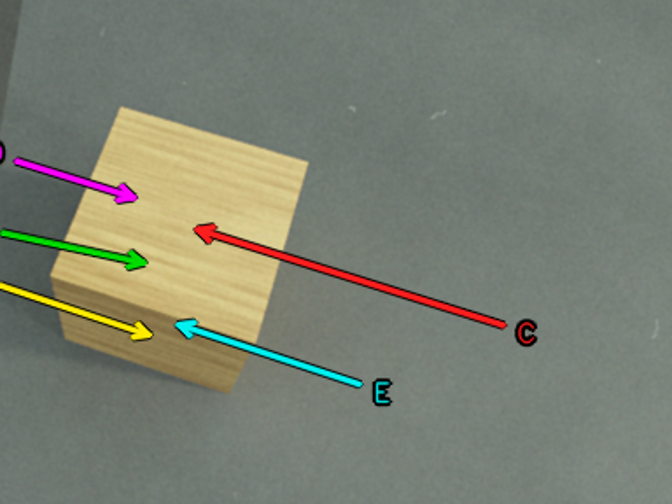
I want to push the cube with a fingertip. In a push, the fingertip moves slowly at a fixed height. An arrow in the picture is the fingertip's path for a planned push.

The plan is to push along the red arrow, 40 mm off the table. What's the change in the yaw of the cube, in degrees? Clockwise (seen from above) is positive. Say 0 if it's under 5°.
0
